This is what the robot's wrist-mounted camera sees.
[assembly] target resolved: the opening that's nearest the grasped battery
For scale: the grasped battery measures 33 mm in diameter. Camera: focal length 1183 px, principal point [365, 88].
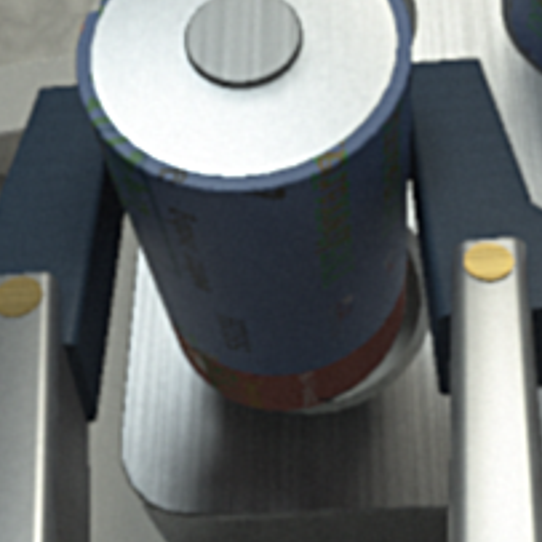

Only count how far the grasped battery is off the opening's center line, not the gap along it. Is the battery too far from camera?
No
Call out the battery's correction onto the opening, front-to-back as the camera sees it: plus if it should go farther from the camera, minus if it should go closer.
+6 mm
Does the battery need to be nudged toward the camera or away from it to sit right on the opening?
Away from it
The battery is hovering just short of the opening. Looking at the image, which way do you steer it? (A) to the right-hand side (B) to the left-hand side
A
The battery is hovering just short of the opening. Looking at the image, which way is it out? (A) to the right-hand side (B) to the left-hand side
B
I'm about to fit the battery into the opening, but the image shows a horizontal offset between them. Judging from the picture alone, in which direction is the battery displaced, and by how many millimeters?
Left, 3 mm.
